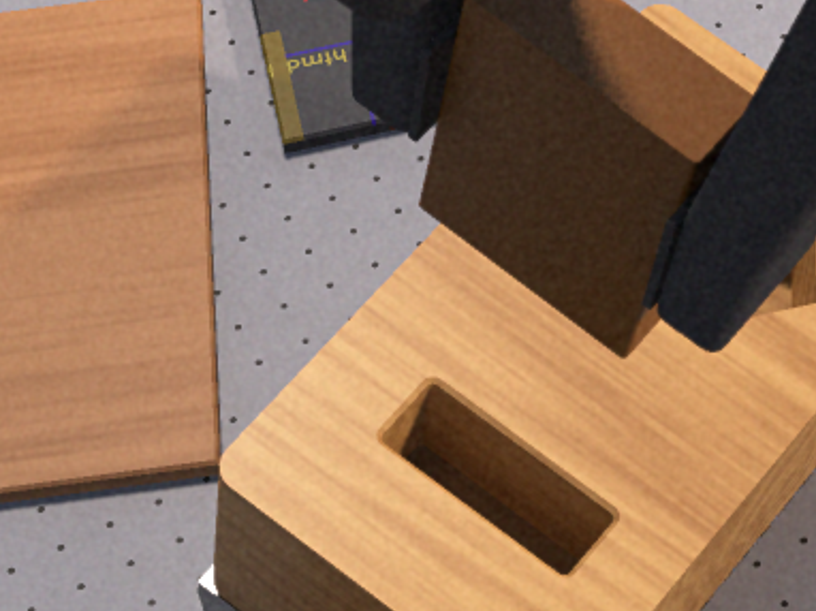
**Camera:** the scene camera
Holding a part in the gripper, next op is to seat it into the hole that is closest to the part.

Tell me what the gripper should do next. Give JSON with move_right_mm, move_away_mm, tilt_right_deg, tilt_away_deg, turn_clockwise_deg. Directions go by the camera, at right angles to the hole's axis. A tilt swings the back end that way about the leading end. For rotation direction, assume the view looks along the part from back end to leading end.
{"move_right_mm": 0.3, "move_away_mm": 0.0, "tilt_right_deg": -2, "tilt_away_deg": 1, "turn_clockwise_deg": 0}
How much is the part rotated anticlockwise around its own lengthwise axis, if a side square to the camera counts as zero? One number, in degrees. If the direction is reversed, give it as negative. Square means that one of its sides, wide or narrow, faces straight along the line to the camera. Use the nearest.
-23
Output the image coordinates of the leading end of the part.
(547, 251)
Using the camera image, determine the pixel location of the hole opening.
(498, 475)
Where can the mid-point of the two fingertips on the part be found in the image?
(582, 164)
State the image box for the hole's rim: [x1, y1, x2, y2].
[378, 378, 617, 576]
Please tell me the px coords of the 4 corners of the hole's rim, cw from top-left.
(432, 378), (617, 514), (565, 576), (378, 436)
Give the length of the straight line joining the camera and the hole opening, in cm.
44.9 cm
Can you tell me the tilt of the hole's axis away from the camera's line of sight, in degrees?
26°
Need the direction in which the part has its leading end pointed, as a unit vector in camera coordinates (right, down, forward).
[-0.17, 0.48, 0.86]
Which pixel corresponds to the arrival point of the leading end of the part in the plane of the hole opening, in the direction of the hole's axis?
(495, 475)
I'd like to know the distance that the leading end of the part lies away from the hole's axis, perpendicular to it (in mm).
0.3 mm
